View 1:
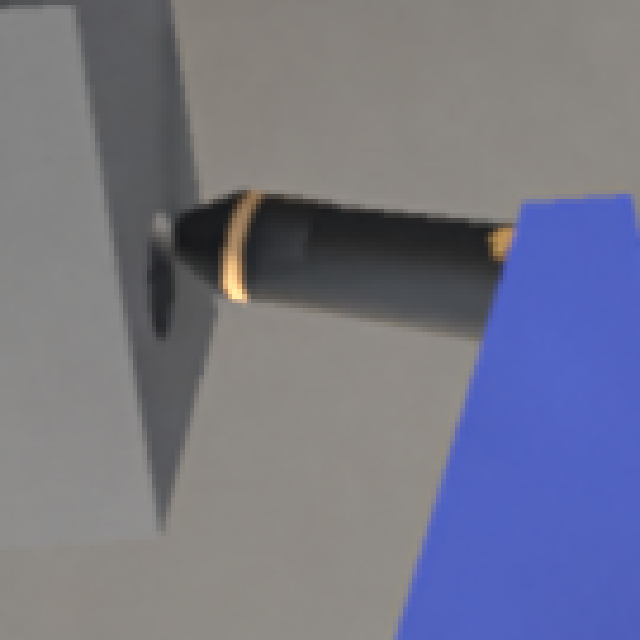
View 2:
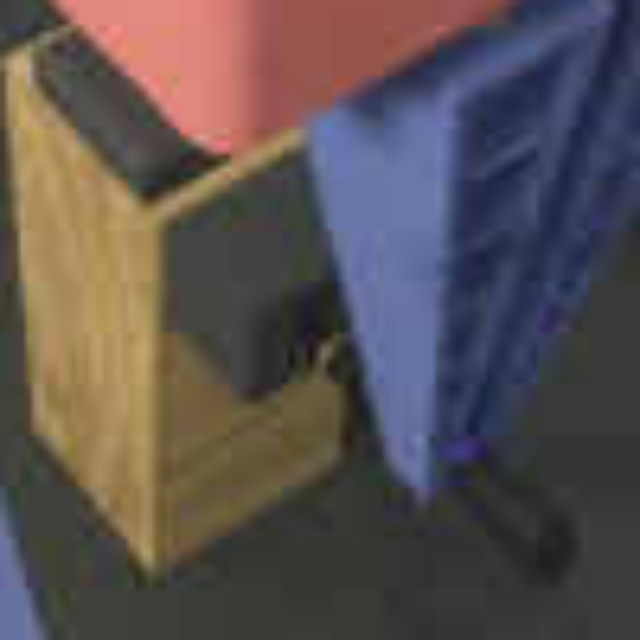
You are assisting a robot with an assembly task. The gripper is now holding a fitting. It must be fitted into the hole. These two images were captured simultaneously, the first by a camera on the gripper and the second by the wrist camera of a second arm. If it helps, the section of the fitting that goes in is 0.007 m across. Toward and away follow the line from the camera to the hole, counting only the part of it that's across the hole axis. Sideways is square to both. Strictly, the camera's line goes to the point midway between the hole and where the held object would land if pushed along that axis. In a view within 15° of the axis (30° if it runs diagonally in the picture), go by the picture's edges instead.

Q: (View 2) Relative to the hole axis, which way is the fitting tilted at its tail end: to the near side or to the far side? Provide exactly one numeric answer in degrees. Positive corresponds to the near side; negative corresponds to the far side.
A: +15
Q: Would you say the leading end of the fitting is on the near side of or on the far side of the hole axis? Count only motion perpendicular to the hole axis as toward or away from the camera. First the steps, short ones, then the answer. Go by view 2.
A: View 2: tip at (321, 337), hole at (321, 317)
View 1: tip at (181, 234), hole at (162, 276)
Let g be the gap along the axis, d the offset away from view 2's camera, and s the offset to the right in view 2
s ≈ -2.0 mm
In view 2 it looks 2.2 mm out along the axis: 0.9 g + 0.43 d = 2.2
In view 1 it looks -2.6 mm across the axis (down is positive): -0.89 d - 0.46 s = -2.6
Solving: g = 0.6 mm, d = 4.0 mm
Answer: far side
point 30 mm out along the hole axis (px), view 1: (609, 243)
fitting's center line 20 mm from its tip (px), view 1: (460, 276)
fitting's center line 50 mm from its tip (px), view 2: (548, 548)
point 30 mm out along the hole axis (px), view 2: (461, 463)
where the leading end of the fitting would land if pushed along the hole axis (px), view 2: (319, 335)
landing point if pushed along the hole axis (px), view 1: (173, 235)
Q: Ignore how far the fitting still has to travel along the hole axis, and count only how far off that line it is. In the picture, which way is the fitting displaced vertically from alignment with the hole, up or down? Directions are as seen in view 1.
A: Up
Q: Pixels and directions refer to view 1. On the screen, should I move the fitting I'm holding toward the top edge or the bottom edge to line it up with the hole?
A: bottom
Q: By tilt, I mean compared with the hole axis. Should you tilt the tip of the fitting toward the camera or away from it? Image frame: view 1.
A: toward
